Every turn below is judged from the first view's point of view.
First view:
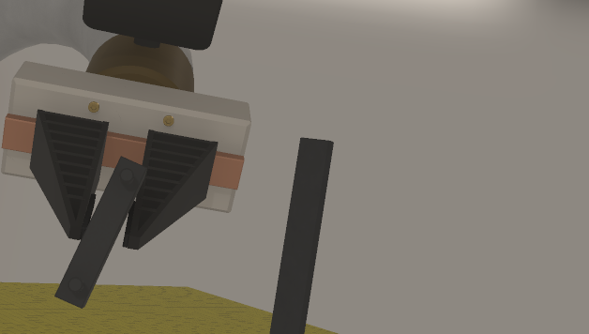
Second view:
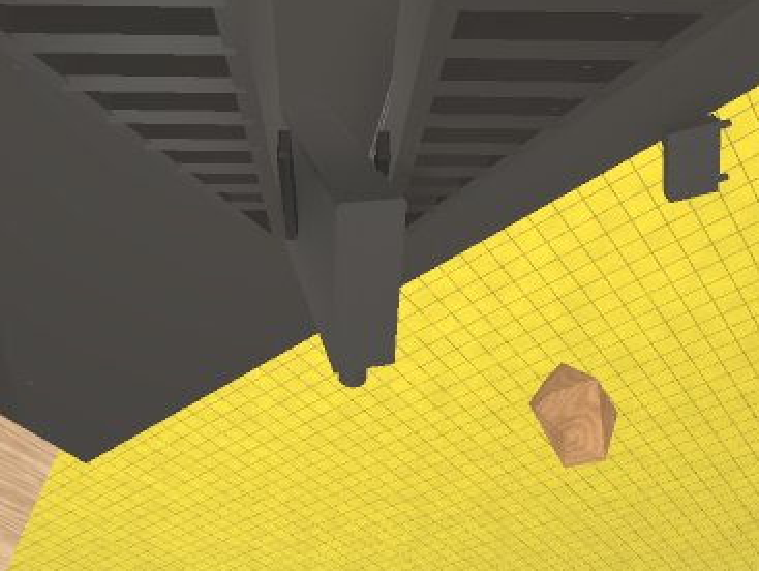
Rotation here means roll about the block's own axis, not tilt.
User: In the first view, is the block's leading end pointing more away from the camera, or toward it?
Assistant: Toward
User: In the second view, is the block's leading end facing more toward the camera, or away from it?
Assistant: Away
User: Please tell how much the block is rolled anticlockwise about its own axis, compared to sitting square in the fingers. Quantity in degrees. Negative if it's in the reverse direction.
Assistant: -14.4
